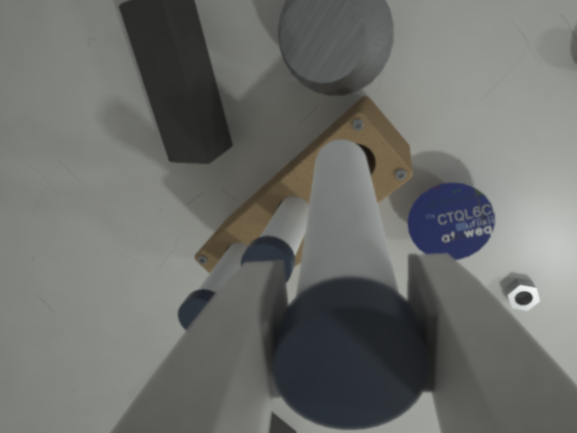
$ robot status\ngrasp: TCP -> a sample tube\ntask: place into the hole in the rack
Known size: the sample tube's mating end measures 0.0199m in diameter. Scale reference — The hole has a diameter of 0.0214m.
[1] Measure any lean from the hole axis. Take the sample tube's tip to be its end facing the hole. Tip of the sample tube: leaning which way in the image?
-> Left

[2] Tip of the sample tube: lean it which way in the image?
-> Right

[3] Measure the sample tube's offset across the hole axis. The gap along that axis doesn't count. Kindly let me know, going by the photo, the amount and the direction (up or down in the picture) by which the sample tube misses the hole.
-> Up, 19.7 mm

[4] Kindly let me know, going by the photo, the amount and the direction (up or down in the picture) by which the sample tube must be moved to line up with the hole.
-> Down, 19.7 mm
